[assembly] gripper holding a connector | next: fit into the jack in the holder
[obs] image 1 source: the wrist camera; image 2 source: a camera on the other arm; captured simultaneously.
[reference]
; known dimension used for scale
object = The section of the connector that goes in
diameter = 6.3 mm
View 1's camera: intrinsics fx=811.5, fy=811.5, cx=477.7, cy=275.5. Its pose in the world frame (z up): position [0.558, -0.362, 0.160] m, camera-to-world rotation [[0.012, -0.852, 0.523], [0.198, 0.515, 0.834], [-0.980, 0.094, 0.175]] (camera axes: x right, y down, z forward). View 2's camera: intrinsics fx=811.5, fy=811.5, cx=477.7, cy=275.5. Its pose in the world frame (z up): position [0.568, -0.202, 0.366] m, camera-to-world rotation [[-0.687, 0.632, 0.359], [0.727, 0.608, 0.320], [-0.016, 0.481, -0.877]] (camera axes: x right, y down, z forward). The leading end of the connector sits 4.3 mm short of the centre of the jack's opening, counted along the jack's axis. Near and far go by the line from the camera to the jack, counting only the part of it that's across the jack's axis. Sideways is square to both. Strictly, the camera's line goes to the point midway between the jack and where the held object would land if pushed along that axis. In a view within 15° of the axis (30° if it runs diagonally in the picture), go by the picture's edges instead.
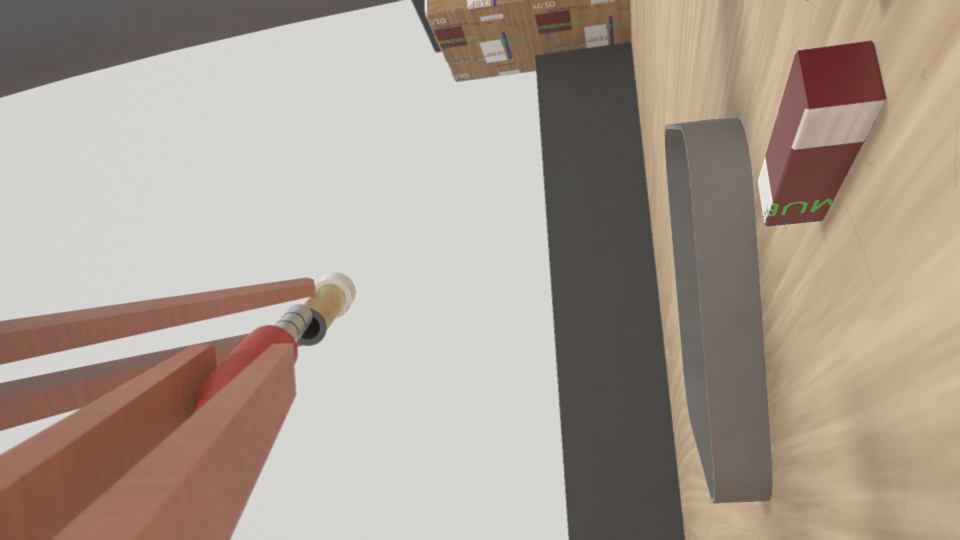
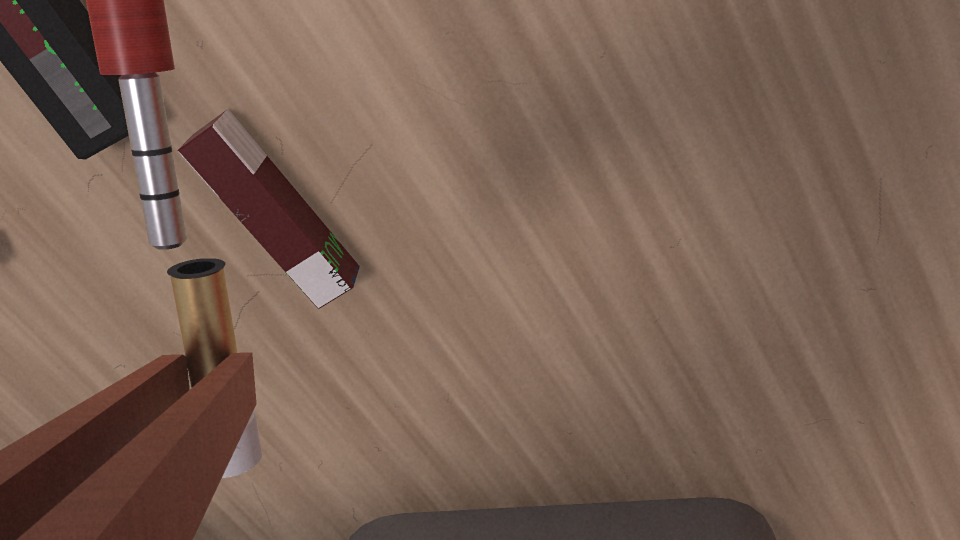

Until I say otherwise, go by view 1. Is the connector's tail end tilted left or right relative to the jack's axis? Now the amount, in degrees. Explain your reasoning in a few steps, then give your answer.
Tip at (300, 315)
20 mm back along its center line: (281, 338)
If it were straight, that would be at (280, 338)
The difference has a component of 1.7 px right
At about 4.47 px/mm, that's 1.7 / 4.47 = 0.4 mm
Its tail end leans asin(0.4 / 20) = 1° that way, so its tip points left
=> 1° right
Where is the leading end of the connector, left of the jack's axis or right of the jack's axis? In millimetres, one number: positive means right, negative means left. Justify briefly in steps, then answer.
Tip at (300, 315), jack at (307, 327)
Gap along the axis ≈ 4.3 mm
Pushed straight in, it lands at (304, 311)
Its miss has a component of 2.5 px left
Scale that way ≈ 3.95 px/mm
Offset = 2.5 / 3.95 = 0.6 mm
=> -0.6
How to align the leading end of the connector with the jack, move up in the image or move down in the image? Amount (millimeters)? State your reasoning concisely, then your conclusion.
Tip at (300, 315), jack at (307, 327)
Gap along the axis ≈ 4.3 mm
Pushed straight in, it lands at (304, 311)
Its miss has a component of 15.9 px up in the image
Scale that way ≈ 3.83 px/mm
Offset = 15.9 / 3.83 = 4.2 mm
=> 4.2 mm down
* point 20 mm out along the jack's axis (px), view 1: (288, 350)
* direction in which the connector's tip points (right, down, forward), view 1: [-0.01, -0.20, 0.98]
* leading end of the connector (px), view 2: (168, 245)
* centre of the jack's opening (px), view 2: (196, 267)
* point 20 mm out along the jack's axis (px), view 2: (176, 157)
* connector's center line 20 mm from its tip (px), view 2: (148, 132)
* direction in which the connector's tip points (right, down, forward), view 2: [0.04, 0.94, 0.33]
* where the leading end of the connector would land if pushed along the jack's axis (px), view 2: (173, 268)
